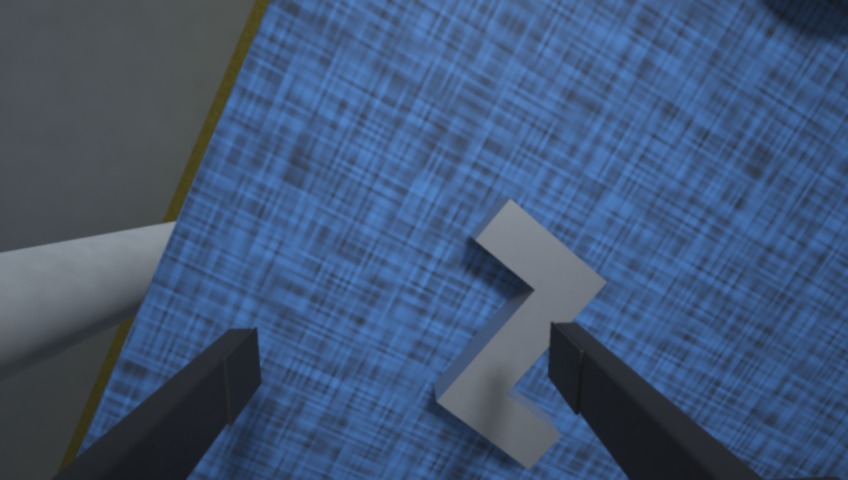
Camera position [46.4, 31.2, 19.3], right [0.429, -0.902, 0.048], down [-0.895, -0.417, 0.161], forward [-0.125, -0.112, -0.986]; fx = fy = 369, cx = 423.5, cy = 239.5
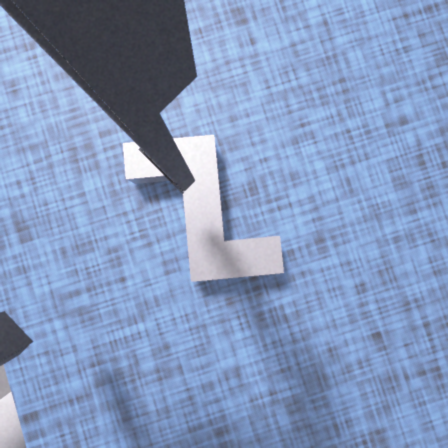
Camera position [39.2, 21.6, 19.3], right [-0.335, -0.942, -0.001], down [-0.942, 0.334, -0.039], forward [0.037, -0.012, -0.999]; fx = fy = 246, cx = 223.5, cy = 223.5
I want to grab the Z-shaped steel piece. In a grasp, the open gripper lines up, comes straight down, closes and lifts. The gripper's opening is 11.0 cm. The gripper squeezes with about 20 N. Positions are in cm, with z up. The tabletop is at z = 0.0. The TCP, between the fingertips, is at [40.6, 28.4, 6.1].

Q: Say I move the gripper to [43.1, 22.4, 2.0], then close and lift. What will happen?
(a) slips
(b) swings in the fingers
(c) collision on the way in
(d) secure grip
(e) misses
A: e
